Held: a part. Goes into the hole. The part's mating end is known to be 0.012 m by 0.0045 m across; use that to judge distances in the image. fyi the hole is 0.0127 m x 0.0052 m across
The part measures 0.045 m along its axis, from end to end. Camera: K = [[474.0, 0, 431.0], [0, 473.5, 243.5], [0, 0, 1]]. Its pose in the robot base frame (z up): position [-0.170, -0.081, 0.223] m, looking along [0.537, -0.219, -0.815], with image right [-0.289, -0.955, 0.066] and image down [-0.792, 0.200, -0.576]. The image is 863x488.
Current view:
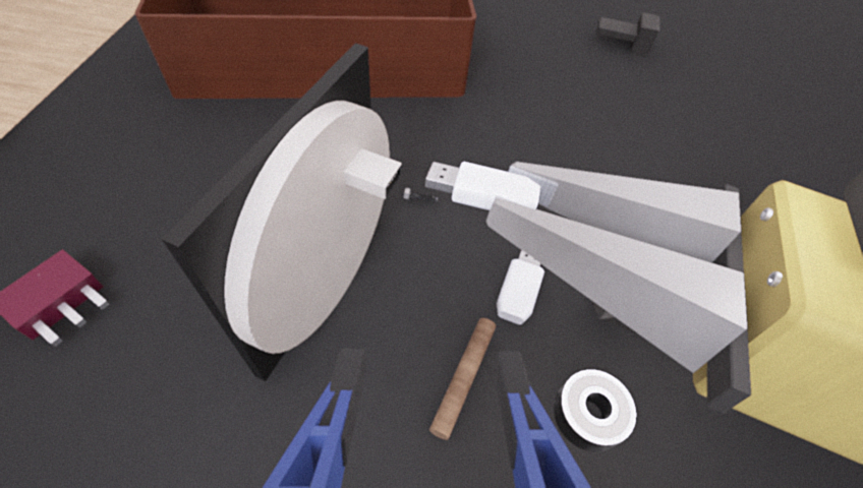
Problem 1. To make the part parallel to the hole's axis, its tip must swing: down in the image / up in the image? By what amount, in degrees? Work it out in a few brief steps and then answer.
Tip at [429, 174]
30 mm back along its center line: [500, 191]
If it were straight, that would be at [497, 199]
The difference has a component of 8.8 px up in the image
At about 2.5 px/mm, that's 8.8 / 2.5 = 3.5 mm
Its back end leans asin(3.5 / 30) = 7° that way, so its tip points down in the image
So: up, 7°

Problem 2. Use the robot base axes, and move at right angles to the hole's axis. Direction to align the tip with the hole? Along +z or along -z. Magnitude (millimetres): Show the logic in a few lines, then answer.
Move down in the image ≈ 7.9 mm, along [-0.57, 0.49, -0.65]
Move farther from the camera ≈ -2.3 mm, along [0.49, -0.43, -0.76]
z: 7.9 × -0.65 + -2.3 × -0.76 = -3.4 mm
So: -z, 3.4 mm

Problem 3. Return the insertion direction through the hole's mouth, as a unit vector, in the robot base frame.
[0.65, 0.76, 0.00]

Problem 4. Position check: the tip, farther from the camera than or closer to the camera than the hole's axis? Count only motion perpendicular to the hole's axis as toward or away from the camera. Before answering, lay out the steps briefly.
Tip at [429, 174], hole at [393, 181]
Gap along the axis ≈ 12.7 mm
Pushed straight in, it lands at [401, 163]
Its miss has a component of 1.7 px farther from the camera
Scale that way ≈ 0.73 px/mm
Offset = 1.7 / 0.73 = 2.3 mm
So: farther

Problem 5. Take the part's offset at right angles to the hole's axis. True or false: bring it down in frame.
True

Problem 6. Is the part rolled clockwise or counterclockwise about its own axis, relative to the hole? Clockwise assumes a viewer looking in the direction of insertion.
clockwise

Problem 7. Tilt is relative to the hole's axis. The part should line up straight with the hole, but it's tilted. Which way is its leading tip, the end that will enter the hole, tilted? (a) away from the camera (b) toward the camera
b

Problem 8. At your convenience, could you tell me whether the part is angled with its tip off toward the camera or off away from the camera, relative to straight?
Toward

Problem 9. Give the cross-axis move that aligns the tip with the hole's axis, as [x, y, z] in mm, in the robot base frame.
[-5.7, 4.9, -3.4]
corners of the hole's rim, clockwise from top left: [400, 167], [400, 175], [386, 195], [386, 187]
